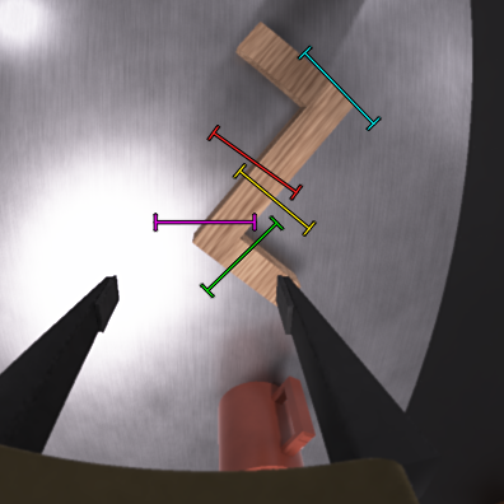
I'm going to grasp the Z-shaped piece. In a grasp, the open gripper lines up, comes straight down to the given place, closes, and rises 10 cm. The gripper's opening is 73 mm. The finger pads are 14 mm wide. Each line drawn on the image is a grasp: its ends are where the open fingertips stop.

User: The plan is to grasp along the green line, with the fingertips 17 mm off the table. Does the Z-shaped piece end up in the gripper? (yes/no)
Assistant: yes
